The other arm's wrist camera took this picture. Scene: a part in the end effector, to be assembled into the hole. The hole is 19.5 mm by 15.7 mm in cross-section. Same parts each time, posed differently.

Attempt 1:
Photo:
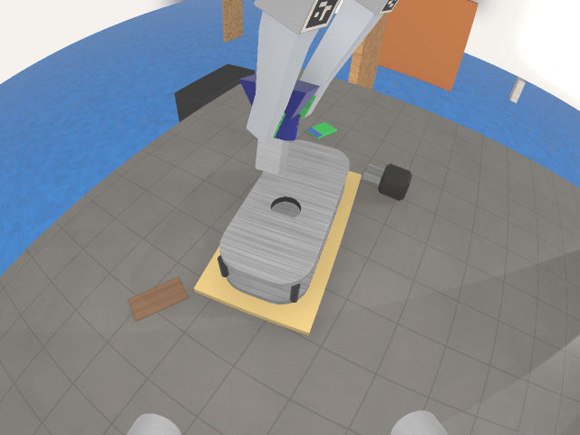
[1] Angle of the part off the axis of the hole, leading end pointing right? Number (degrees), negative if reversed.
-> -5

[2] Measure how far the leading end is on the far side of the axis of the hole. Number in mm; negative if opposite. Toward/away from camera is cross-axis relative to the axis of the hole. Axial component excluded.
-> 4.8
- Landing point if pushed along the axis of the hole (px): (269, 201)
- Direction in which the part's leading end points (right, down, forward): [-0.14, 0.80, 0.58]
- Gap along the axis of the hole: 27.8 mm

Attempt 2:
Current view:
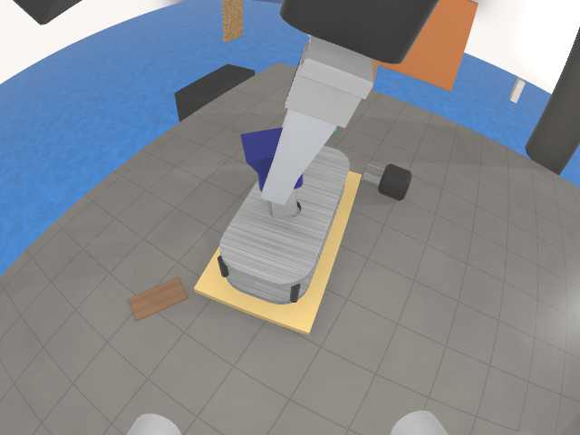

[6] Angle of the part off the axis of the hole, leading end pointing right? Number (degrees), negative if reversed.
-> 5

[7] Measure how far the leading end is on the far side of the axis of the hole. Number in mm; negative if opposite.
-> -4.6
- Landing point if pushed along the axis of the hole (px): (282, 213)
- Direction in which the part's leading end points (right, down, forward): [0.03, 0.67, 0.74]
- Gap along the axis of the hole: 2.1 mm

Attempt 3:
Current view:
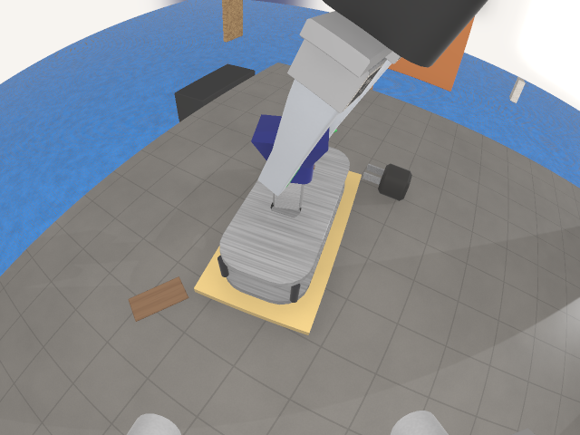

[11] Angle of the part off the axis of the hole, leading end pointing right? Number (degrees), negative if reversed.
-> 0

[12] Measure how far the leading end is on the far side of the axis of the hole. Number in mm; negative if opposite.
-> -4.8
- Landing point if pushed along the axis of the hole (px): (286, 213)
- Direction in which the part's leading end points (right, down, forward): [-0.05, 0.65, 0.76]
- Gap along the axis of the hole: 9.7 mm

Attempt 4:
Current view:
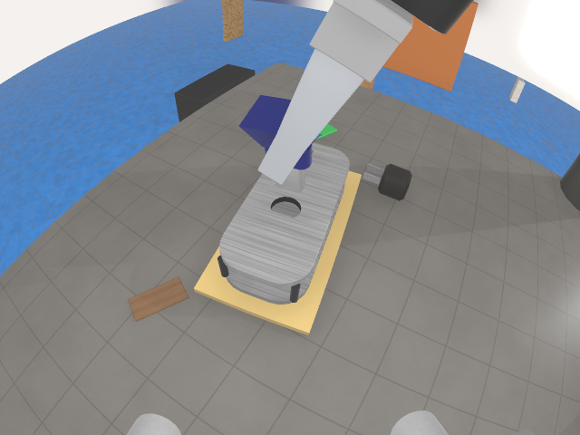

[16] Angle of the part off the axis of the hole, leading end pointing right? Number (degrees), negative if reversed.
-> 6
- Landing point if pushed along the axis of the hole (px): (288, 207)
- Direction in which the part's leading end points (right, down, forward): [0.05, 0.53, 0.84]
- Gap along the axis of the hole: 20.6 mm

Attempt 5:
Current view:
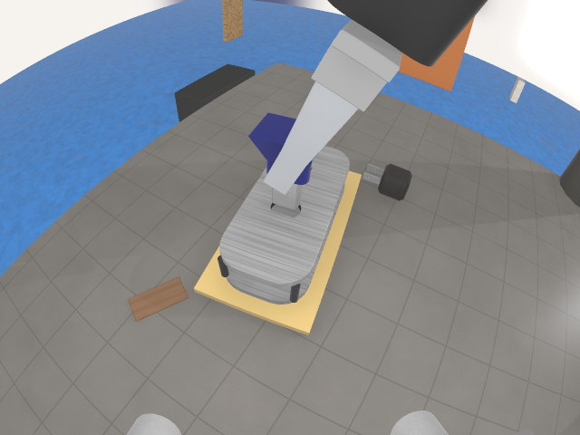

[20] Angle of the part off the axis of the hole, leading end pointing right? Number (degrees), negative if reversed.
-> 0

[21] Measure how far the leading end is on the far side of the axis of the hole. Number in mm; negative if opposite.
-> 0.0
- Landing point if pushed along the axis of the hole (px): (285, 207)
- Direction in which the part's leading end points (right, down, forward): [-0.05, 0.65, 0.76]
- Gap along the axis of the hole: 6.0 mm
